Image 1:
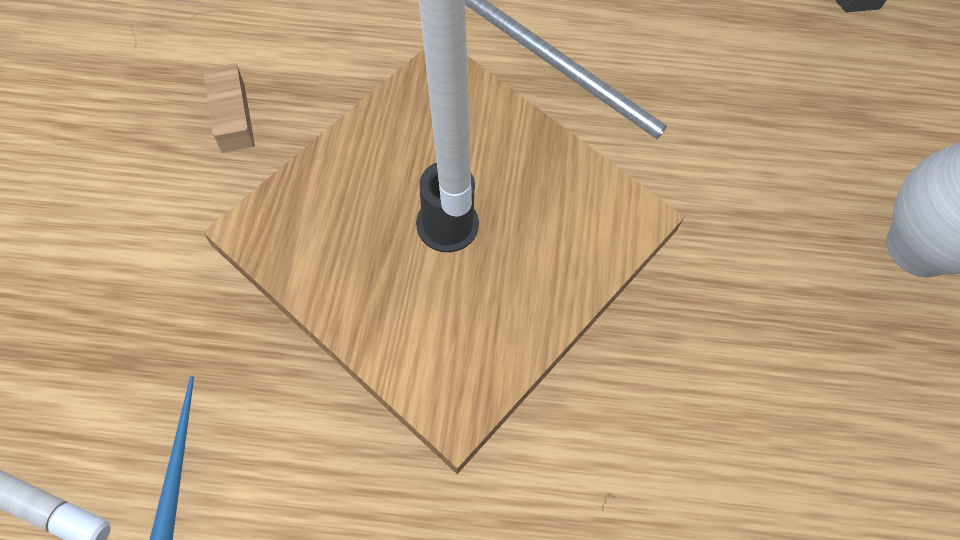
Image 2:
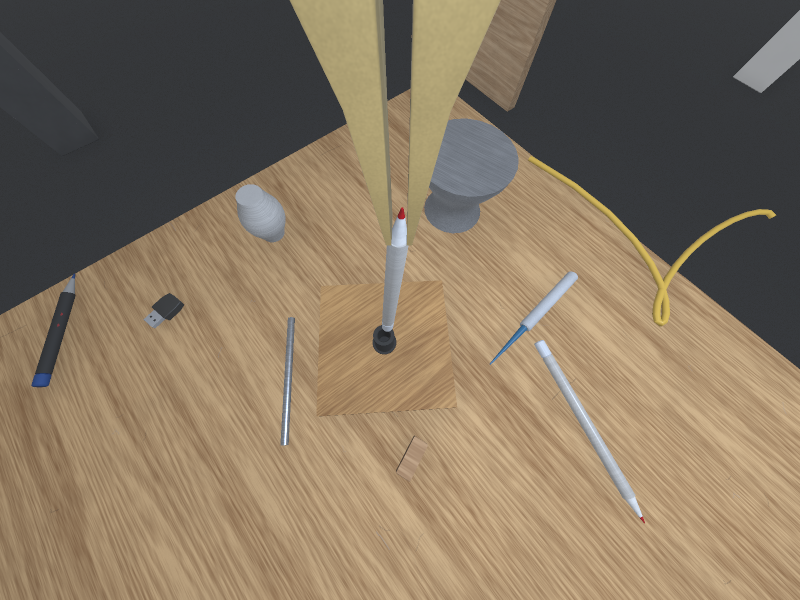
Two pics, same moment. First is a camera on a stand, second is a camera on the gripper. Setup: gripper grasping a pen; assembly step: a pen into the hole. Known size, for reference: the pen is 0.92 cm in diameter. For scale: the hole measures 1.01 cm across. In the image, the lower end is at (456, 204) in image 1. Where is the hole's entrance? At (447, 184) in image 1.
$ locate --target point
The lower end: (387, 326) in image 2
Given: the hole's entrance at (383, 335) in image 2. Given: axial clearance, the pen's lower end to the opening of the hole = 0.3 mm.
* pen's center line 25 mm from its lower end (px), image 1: (453, 161)
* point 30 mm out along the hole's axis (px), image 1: (446, 127)
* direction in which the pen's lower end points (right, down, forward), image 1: [0.01, 0.38, 0.92]
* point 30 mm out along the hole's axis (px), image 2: (382, 324)
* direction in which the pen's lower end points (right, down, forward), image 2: [-0.07, 0.35, 0.93]
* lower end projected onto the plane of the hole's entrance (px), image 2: (387, 326)
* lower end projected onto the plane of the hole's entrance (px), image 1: (456, 204)

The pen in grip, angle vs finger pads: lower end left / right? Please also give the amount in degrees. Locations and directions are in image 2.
left, 4 degrees

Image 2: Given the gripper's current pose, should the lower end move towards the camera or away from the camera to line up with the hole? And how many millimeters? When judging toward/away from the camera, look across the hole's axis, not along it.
towards, 6.9 mm

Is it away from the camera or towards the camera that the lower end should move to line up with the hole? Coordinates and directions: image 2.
towards

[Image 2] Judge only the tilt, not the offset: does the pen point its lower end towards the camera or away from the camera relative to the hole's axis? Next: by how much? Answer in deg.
0 degrees

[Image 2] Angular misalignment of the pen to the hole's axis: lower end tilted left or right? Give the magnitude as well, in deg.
left, 3 degrees

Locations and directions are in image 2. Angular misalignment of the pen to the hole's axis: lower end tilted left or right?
left

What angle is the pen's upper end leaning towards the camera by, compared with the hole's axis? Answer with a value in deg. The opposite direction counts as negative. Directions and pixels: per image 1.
2
